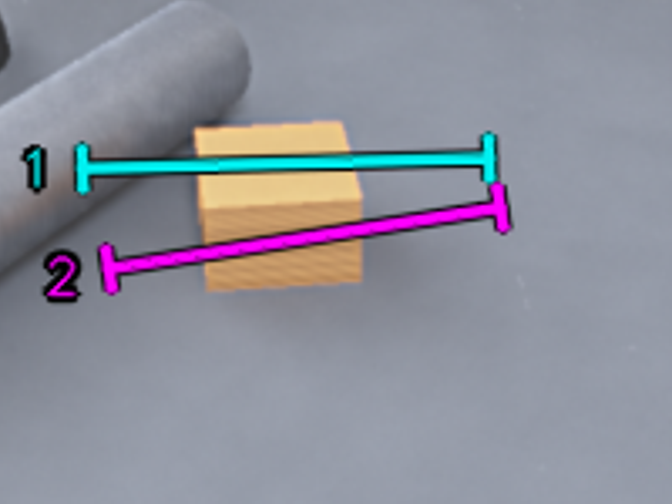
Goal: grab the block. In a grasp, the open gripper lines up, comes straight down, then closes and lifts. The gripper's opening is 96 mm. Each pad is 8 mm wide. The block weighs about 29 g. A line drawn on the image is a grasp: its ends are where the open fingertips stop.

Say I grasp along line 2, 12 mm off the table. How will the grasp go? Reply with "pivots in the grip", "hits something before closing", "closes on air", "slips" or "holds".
holds
